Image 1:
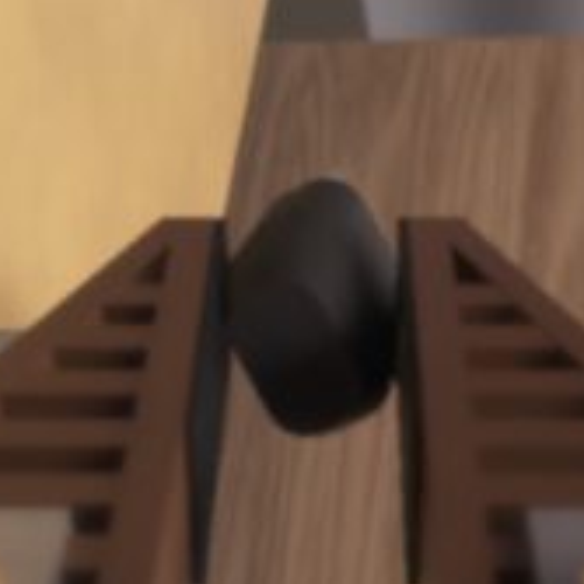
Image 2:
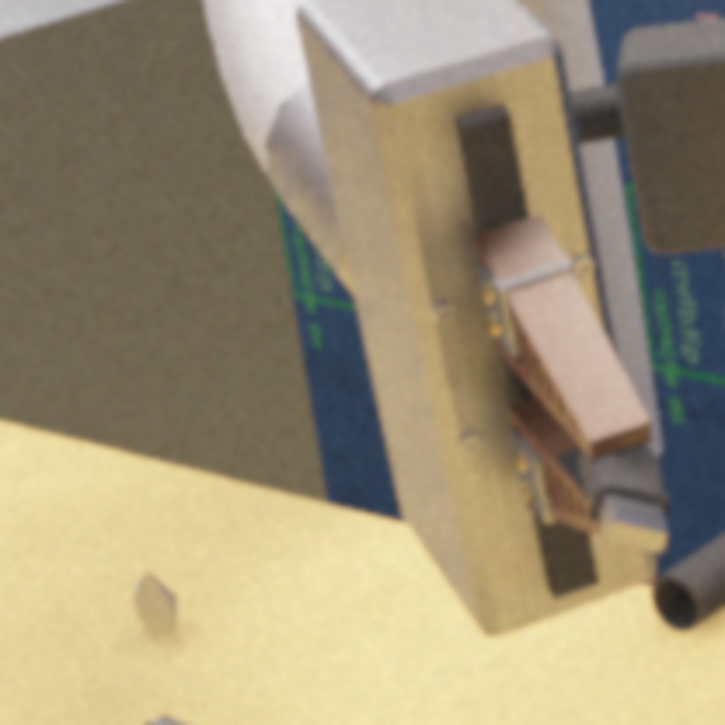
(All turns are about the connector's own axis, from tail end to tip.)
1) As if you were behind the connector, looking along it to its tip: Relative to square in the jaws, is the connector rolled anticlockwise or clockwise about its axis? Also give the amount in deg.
28 degrees anticlockwise

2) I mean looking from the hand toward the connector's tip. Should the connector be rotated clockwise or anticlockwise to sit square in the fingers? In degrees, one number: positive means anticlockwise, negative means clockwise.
-28
